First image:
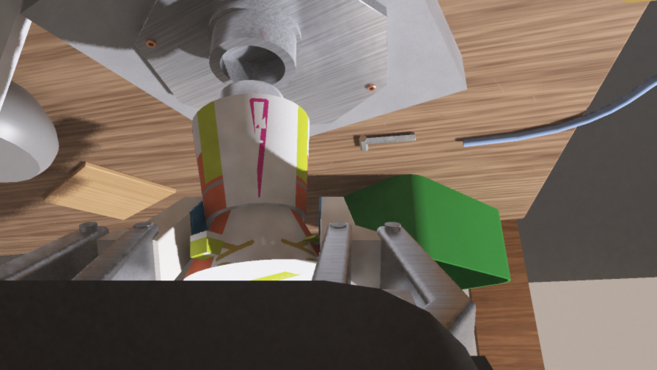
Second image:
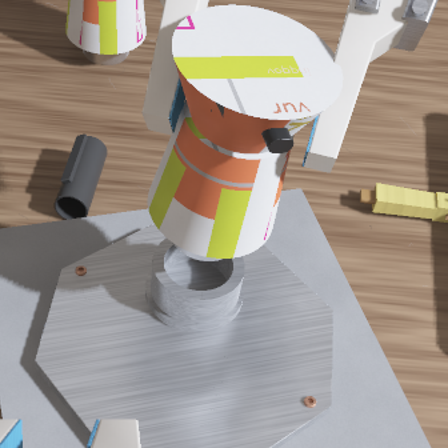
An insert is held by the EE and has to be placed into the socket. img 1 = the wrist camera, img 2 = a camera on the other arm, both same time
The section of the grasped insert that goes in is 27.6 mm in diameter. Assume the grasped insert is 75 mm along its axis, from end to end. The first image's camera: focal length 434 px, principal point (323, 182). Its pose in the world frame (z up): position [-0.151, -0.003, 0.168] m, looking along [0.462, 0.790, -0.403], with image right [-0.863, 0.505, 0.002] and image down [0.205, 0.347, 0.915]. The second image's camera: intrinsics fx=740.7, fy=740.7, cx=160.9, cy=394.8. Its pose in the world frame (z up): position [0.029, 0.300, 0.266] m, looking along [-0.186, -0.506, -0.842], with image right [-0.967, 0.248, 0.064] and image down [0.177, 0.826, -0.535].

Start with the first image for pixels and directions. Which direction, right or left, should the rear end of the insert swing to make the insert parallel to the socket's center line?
Left
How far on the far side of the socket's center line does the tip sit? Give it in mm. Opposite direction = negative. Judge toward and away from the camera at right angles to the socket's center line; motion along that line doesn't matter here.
0.1
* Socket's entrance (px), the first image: (252, 67)
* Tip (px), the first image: (250, 99)
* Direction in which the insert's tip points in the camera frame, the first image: [-0.11, -0.91, 0.40]
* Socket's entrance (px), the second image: (198, 263)
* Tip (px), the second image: (203, 234)
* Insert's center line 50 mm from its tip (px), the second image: (236, 127)
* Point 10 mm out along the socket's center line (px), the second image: (201, 245)
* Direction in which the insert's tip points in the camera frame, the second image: [-0.17, 0.50, 0.85]
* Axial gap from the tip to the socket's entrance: 16.2 mm
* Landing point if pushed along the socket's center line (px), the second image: (198, 263)
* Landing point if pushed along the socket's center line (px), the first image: (252, 68)
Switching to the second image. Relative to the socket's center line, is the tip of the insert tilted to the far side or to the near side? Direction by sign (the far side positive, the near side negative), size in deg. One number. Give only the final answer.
1
